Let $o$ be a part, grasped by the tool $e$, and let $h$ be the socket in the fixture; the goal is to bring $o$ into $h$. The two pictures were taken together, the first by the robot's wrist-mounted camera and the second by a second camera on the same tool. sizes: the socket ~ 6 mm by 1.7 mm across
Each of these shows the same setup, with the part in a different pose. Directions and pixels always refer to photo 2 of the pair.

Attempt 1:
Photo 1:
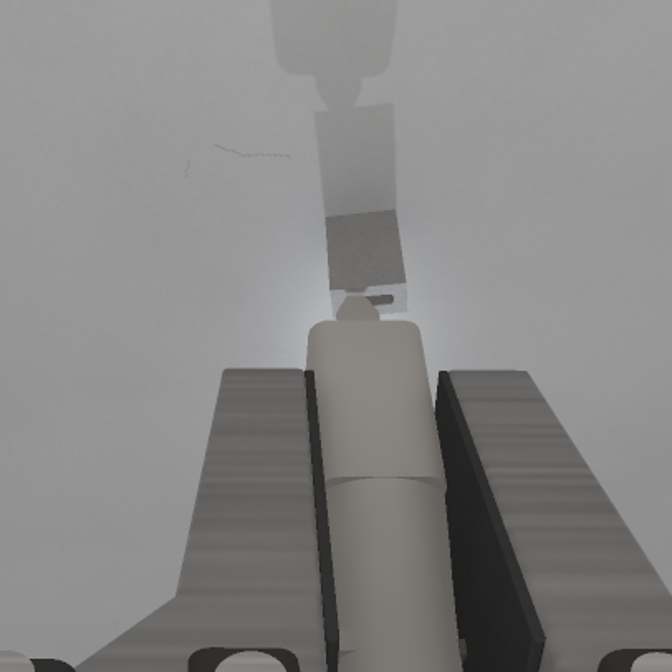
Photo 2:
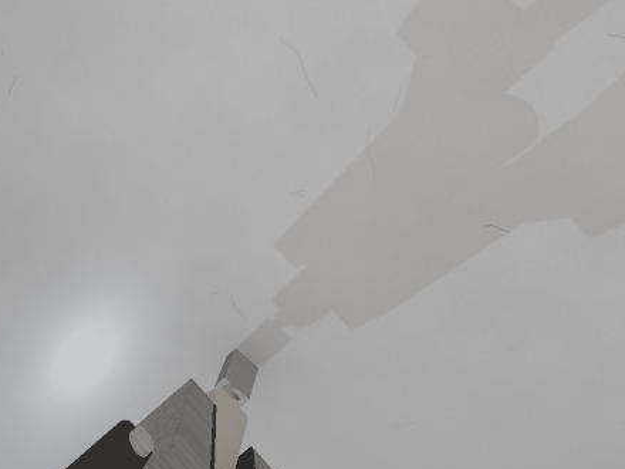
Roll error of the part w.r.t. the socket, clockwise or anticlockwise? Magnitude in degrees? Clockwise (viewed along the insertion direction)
9° clockwise

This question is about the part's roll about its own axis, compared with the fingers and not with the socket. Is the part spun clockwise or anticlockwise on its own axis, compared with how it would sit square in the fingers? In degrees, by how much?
0°

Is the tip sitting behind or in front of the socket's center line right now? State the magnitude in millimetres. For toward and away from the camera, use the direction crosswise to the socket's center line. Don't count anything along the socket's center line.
2.0 mm in front
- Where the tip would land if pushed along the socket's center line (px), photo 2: (230, 386)

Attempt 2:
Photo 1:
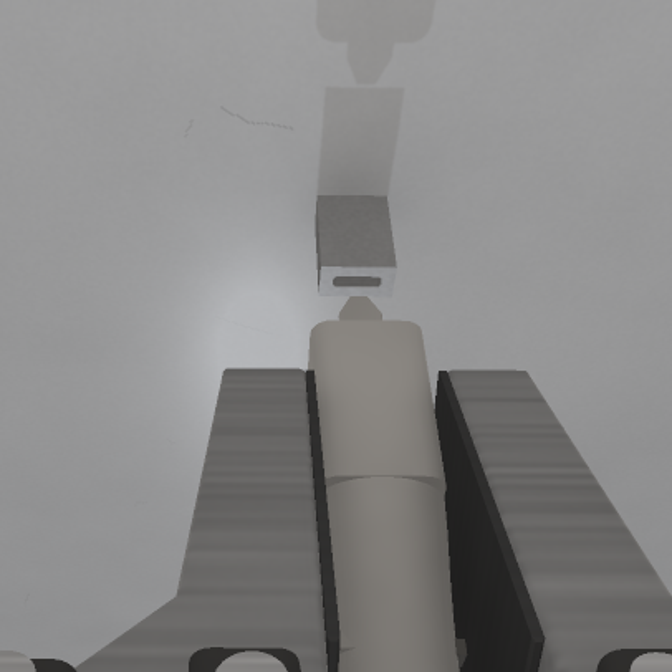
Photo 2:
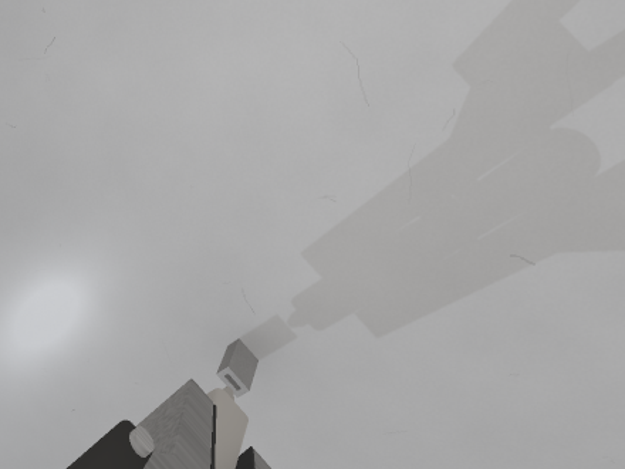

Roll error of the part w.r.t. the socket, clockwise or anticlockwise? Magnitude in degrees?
0°

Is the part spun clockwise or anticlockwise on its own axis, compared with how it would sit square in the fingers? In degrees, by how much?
0°

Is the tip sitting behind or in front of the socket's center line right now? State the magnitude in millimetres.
0.0 mm
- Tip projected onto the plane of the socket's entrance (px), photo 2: (232, 382)
